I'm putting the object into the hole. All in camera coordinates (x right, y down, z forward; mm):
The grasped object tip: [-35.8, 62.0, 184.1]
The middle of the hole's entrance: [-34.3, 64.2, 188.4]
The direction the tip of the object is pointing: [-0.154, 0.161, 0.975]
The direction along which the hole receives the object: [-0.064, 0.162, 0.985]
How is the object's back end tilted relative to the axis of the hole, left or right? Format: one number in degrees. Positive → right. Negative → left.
5
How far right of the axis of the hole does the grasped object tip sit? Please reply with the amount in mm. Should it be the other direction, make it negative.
-2
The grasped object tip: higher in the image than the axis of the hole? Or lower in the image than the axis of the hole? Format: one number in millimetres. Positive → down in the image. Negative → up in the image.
-1
